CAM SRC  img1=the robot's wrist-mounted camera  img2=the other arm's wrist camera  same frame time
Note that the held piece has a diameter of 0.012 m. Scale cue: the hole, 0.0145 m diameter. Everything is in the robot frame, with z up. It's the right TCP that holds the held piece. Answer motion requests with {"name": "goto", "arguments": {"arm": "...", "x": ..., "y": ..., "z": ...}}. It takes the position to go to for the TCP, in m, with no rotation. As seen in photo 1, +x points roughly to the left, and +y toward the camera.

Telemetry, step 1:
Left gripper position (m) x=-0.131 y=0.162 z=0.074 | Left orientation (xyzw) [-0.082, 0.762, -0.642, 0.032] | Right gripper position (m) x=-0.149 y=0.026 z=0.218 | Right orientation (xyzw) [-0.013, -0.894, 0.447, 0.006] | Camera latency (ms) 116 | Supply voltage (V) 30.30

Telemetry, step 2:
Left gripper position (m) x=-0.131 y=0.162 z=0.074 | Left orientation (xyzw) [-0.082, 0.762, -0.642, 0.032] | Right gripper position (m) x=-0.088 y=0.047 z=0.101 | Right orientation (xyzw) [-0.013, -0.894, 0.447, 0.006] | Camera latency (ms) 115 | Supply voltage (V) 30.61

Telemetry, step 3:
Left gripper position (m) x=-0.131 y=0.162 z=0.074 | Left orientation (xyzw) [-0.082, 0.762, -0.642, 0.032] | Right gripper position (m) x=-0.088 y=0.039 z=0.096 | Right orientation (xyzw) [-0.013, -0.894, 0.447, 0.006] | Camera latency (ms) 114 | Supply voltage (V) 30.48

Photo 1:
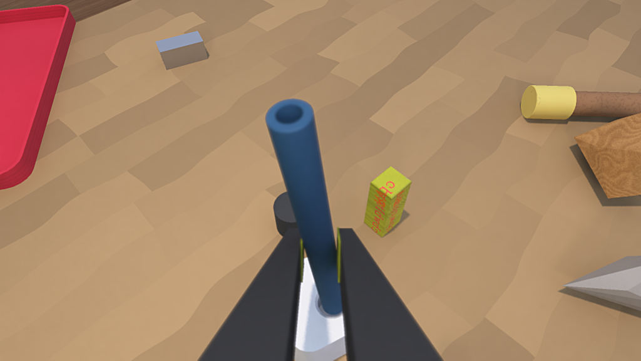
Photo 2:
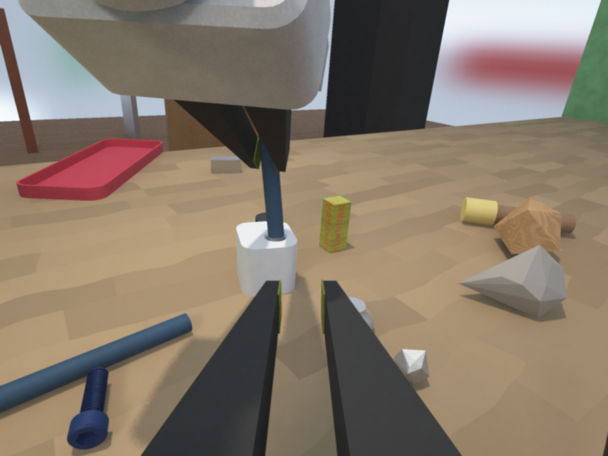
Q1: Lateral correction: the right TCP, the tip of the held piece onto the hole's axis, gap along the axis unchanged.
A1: {"name": "goto", "arguments": {"arm": "right", "x": -0.087, "y": 0.038, "z": 0.096}}
